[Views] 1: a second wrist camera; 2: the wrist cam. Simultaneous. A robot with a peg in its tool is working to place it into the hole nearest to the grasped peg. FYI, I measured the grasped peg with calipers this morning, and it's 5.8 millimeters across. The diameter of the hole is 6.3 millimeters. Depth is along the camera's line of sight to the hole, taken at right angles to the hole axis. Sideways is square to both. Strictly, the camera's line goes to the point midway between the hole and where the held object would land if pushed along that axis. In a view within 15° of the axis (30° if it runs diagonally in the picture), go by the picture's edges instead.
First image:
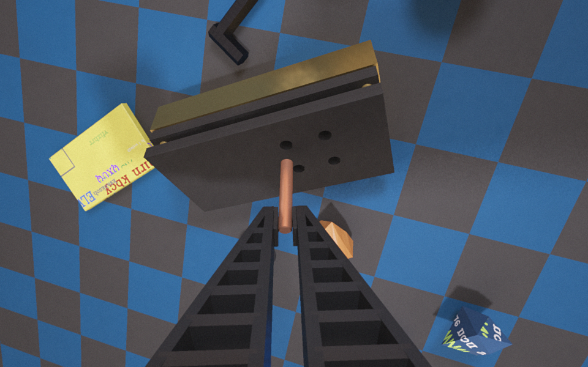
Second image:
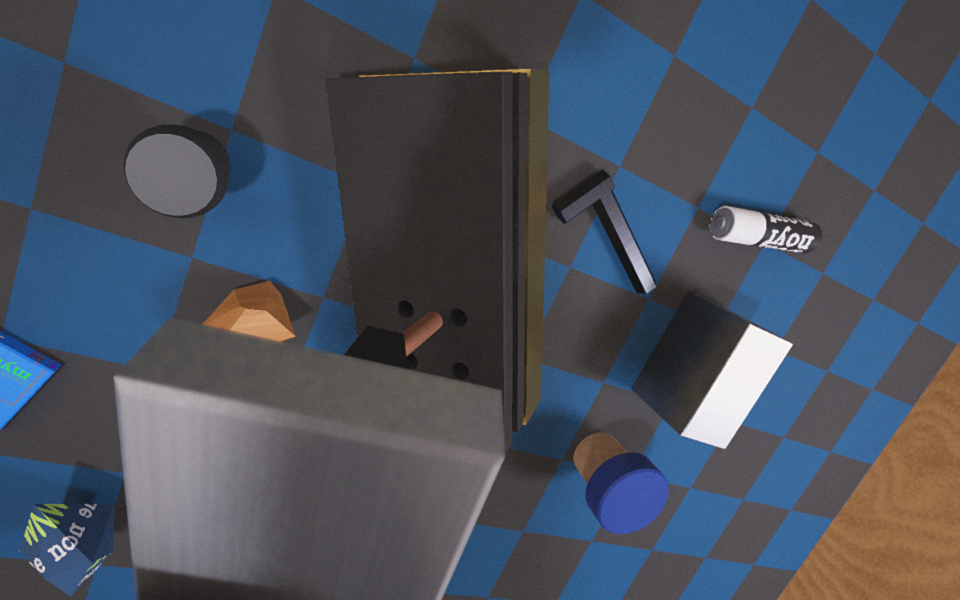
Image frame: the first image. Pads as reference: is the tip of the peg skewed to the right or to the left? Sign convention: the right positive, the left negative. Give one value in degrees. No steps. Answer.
2

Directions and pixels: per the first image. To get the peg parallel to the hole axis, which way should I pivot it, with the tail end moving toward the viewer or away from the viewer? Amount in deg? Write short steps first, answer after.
Tip at (286, 162)
30 mm back along its center line: (285, 216)
If it were straight, that would be at (286, 216)
The difference has a component of 0.4 px toward the viewer
At about 1.2 px/mm, that's 0.4 / 1.2 = 0.3 mm
Its tail end leans asin(0.3 / 30) = 1° that way, so its tip points away from the viewer
Final answer: 1° away

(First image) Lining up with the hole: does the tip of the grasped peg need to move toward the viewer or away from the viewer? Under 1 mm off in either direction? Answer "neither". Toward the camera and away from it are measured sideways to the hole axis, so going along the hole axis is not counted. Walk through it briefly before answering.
The first image: tip at (286, 162), hole at (286, 145)
The second image: tip at (434, 319), hole at (457, 317)
Let g be the gap along the axis, d the offset away from the first image's camera, and s the offset to the right in the first image
s ≈ 0.3 mm
In the first image it looks 8.1 mm out along the axis: 0.73 g + 0.68 d = 8.1
In the second image it looks -4.2 mm across the axis (down is positive): -0.9 d + 0.43 s = -4.2
Solving: g = 6.6 mm, d = 4.8 mm
Final answer: toward

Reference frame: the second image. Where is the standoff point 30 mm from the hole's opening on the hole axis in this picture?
(408, 361)

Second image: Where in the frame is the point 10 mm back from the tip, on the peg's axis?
(418, 332)

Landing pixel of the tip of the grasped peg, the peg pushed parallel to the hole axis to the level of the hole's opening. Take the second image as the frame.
(444, 311)

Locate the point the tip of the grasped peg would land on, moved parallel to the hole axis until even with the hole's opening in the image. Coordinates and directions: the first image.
(286, 152)

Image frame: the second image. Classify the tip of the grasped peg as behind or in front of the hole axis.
behind

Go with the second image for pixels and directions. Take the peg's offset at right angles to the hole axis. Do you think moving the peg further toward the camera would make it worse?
No
